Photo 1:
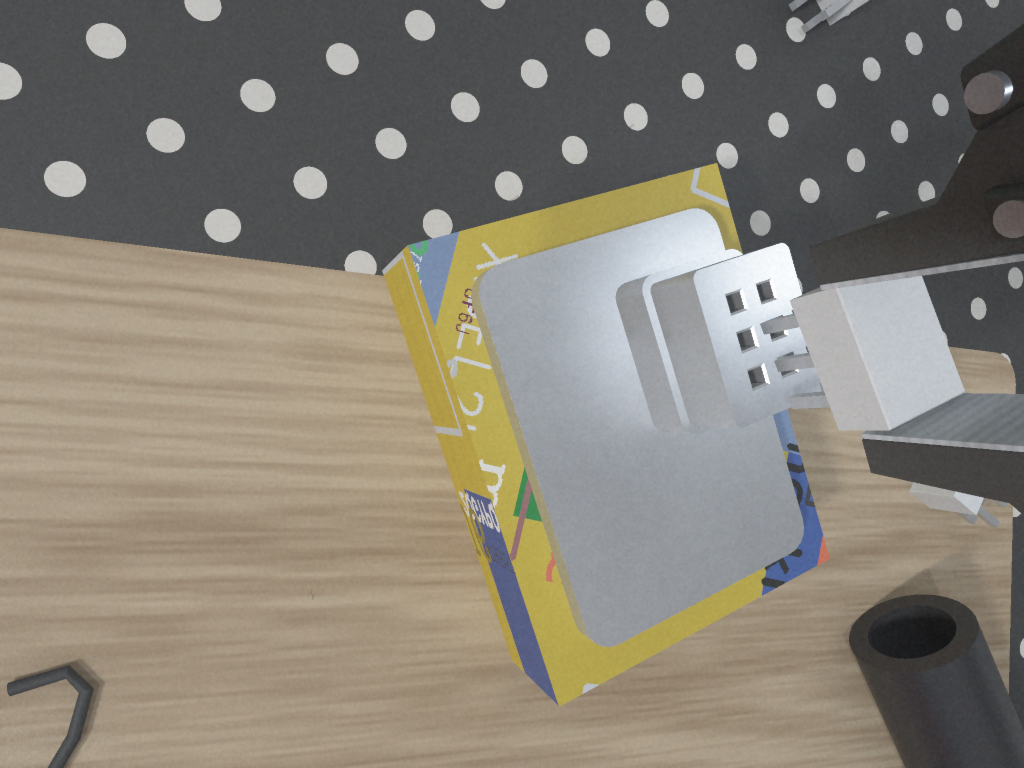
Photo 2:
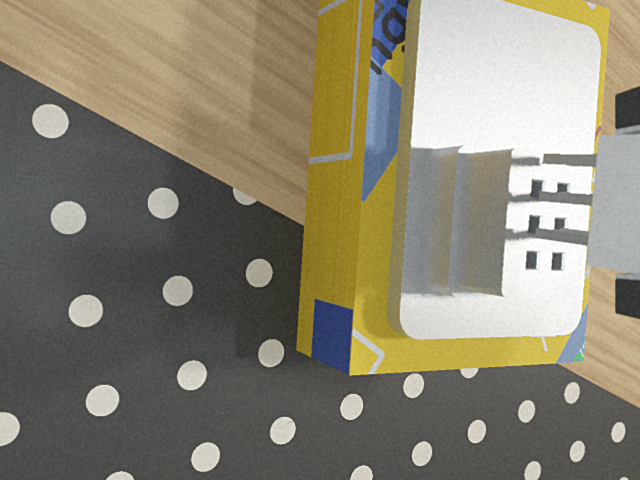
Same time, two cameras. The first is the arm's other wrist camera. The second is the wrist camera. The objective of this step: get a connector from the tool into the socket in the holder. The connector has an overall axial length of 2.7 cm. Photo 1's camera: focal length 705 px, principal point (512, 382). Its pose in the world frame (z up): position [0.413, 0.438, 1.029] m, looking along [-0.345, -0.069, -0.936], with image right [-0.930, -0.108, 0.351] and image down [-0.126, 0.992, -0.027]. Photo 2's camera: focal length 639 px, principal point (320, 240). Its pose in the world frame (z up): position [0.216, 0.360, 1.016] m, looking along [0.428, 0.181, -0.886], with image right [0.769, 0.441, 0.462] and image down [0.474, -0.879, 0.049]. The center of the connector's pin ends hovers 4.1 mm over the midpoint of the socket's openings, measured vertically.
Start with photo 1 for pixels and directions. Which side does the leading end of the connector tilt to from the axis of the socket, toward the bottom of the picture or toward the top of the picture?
down
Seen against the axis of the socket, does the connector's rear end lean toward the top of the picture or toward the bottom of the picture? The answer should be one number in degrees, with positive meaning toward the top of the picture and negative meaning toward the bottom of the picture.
+3
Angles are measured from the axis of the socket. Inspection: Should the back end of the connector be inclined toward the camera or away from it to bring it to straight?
The back end should be inclined 5° away from the camera.
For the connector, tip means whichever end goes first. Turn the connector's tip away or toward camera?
toward
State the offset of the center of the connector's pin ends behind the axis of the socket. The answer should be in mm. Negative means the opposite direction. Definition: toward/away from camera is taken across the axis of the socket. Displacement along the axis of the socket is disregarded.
+4
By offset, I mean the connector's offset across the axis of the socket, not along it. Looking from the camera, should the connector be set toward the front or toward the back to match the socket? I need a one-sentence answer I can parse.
It should be set toward the front.
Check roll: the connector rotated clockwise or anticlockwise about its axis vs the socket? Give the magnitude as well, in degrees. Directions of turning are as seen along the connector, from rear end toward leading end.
3° anticlockwise
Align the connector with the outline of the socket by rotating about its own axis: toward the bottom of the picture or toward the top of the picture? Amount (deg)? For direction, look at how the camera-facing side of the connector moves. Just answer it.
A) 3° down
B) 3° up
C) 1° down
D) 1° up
B
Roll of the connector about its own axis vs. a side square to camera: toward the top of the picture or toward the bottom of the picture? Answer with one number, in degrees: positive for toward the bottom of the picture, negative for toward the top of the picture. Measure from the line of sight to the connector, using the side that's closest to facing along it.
+13
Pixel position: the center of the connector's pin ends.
(796, 357)
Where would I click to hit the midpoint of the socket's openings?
(762, 333)
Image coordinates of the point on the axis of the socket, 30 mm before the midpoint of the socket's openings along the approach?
(886, 317)
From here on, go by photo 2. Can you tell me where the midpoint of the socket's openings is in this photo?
(548, 225)
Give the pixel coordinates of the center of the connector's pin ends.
(554, 196)
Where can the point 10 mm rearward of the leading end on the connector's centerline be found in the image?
(595, 200)
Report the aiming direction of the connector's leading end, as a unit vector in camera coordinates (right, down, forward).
[-0.53, -0.12, 0.84]
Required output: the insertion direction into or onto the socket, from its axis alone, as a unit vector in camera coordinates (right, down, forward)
[-0.46, -0.05, 0.89]
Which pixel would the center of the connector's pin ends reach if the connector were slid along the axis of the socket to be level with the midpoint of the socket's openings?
(540, 197)
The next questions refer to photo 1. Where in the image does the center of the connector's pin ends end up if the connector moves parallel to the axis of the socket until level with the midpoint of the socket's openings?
(782, 358)
